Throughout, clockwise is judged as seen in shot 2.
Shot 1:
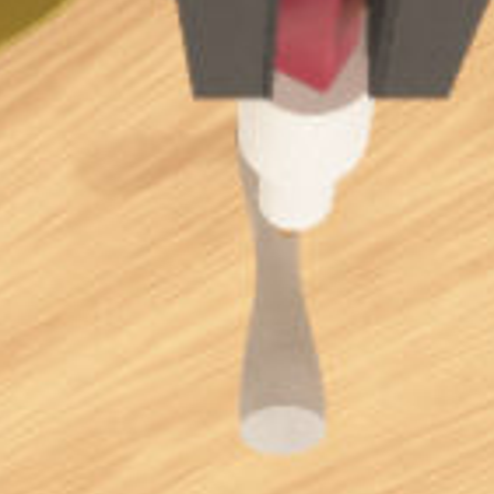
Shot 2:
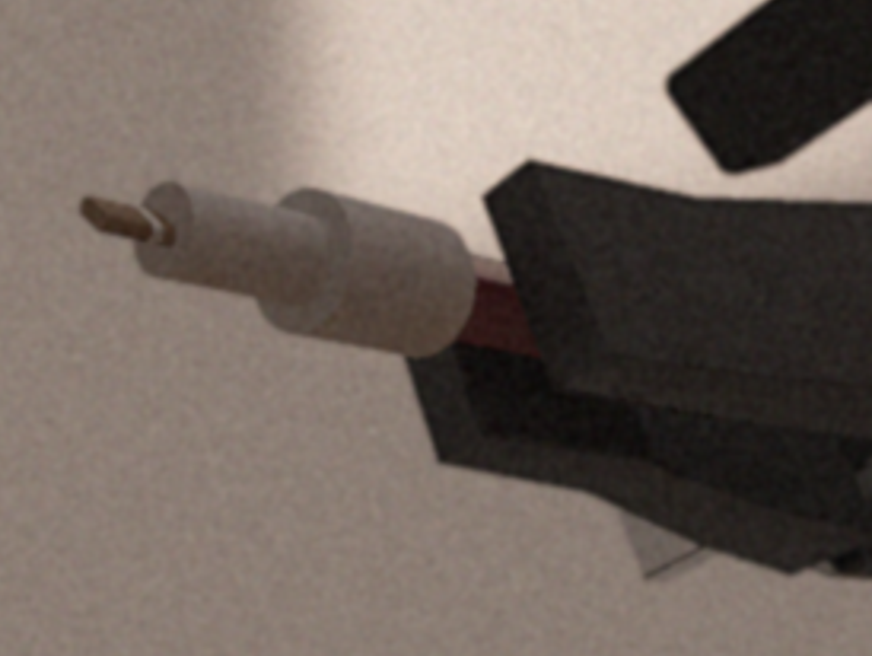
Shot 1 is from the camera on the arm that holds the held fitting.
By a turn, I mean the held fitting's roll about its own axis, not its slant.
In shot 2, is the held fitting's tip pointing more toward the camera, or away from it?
Toward

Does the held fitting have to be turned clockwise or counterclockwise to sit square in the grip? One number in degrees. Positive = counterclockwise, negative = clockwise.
-31

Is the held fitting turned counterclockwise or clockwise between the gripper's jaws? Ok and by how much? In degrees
31° counterclockwise
